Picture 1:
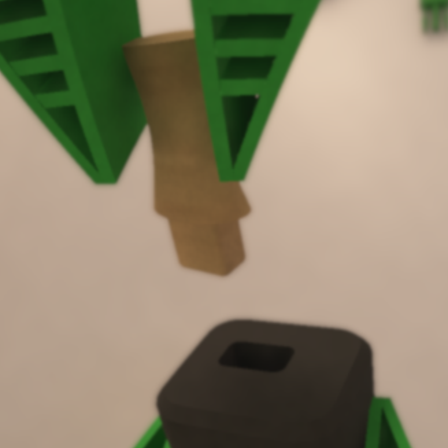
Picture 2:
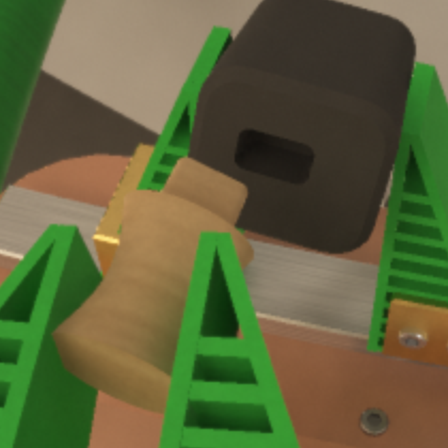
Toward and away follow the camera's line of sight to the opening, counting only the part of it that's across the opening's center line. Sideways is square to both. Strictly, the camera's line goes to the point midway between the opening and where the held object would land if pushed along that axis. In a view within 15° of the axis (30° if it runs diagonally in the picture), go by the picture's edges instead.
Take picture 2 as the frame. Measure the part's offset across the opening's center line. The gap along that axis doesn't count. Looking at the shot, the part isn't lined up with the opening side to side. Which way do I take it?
Right
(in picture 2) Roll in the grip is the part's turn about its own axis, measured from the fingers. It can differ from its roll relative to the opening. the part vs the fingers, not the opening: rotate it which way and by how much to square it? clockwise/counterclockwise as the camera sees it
counterclockwise, 26.2°
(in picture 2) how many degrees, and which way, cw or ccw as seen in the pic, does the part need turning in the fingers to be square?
26.2° ccw
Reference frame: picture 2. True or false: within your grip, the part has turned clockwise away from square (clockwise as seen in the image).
True
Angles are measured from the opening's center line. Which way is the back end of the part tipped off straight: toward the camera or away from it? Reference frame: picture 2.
The back end is tipped away from the camera.
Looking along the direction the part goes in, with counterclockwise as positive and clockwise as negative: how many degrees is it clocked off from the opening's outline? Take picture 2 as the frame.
-12.4°
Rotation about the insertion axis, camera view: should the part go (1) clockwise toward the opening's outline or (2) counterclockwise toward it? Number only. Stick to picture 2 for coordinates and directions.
2
